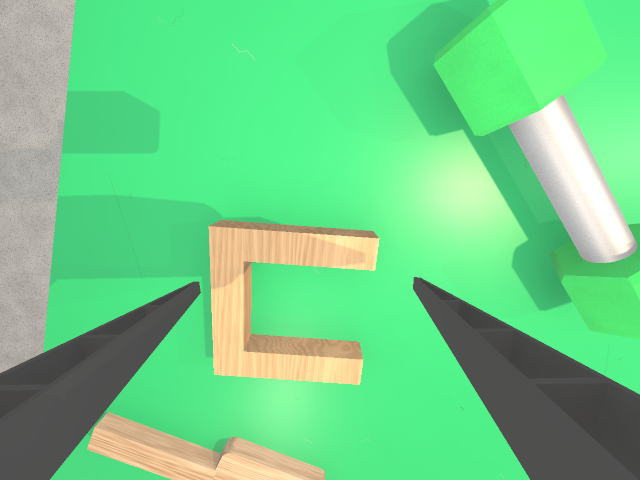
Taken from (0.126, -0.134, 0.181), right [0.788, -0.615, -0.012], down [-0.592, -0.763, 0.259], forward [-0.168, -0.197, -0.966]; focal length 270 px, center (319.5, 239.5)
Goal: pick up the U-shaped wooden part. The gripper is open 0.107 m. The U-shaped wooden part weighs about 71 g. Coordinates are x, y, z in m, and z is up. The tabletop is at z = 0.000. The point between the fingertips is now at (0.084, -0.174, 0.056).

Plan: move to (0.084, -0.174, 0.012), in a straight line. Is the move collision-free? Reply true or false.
false

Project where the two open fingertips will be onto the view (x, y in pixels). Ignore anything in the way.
(229, 258) and (391, 255)

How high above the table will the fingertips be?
0.012 m
